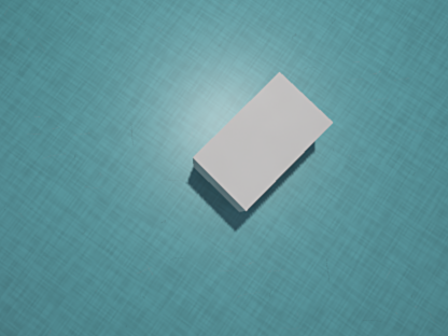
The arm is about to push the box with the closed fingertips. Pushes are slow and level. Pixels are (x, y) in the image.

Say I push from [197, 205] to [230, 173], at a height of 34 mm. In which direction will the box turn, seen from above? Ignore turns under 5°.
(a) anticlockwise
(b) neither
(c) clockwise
b
